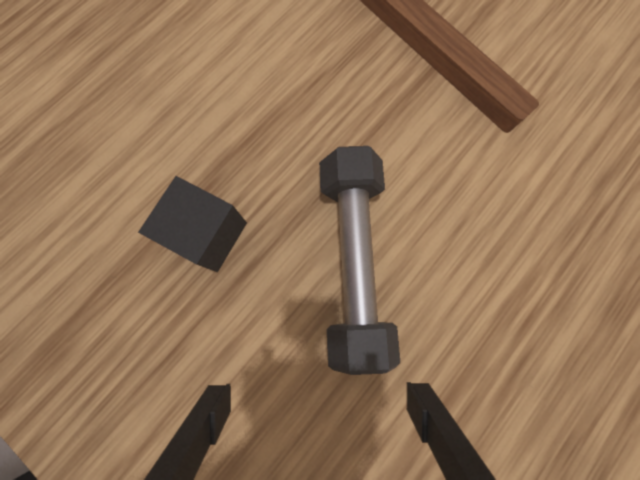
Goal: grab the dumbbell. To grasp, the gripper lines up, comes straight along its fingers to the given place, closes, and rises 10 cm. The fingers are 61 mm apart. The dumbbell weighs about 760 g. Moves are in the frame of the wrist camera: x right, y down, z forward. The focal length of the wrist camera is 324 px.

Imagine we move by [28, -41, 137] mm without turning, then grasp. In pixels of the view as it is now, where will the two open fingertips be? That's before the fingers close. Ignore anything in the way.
[315, 257] and [394, 256]

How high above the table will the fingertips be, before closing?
20 mm

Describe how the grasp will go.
It's held firmly, and lifts cleanly.
